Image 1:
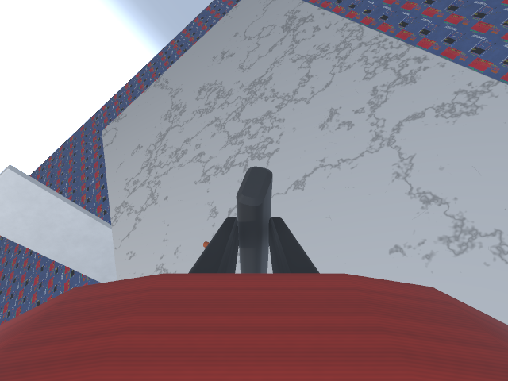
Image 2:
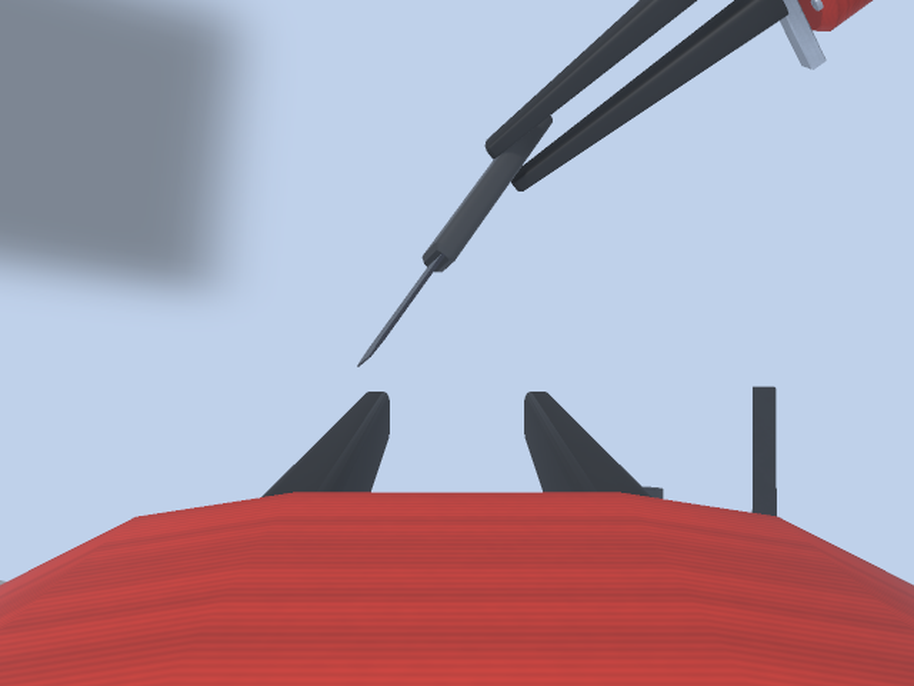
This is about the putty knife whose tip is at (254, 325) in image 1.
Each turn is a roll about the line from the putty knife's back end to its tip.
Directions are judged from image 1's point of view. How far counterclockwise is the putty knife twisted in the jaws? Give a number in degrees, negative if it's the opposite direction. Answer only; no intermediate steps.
-17.0

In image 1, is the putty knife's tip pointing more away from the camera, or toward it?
away
